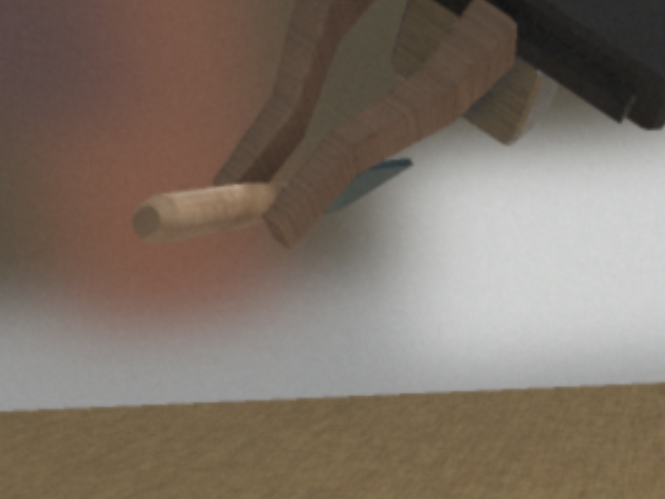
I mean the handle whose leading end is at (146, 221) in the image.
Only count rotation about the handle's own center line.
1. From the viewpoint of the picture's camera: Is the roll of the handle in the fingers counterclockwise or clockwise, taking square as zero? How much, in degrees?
Clockwise, 29°
